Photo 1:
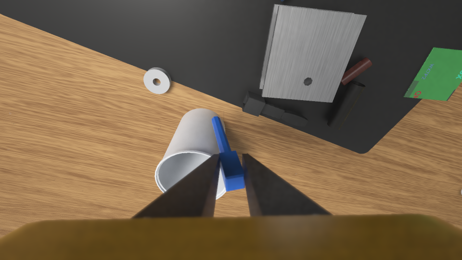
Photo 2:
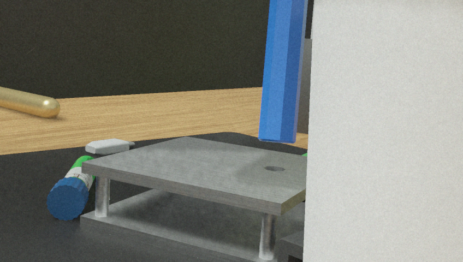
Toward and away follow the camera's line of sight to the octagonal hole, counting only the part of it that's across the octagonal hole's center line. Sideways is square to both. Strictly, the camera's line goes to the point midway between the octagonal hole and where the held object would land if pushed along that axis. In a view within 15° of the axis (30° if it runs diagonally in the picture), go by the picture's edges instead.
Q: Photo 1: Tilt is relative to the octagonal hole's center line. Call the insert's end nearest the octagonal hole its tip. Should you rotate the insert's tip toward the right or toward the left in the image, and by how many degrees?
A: Toward the right, 11°
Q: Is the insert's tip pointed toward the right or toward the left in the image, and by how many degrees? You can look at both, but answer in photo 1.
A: Toward the left, 11°
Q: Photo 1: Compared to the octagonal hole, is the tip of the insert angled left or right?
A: Left.
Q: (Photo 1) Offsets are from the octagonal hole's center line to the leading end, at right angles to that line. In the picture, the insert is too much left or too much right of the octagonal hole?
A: Too much left
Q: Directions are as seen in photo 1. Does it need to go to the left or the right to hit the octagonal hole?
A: right
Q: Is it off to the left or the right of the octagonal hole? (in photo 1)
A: left
